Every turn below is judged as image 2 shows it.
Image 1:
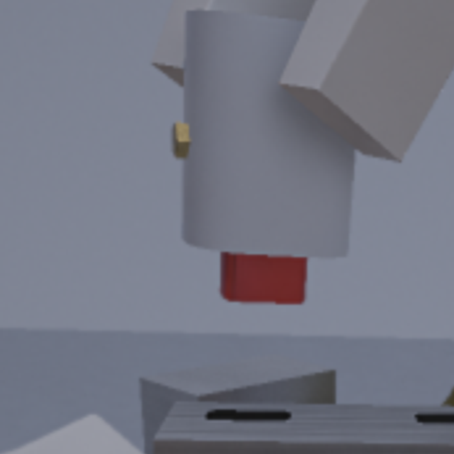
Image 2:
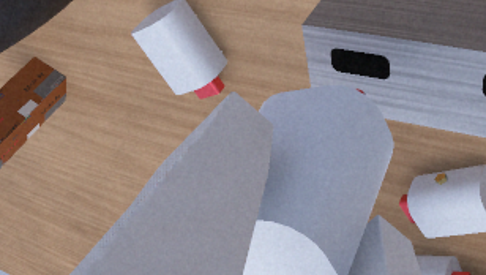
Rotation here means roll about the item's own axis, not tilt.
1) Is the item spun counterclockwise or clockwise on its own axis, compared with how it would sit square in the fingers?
Clockwise
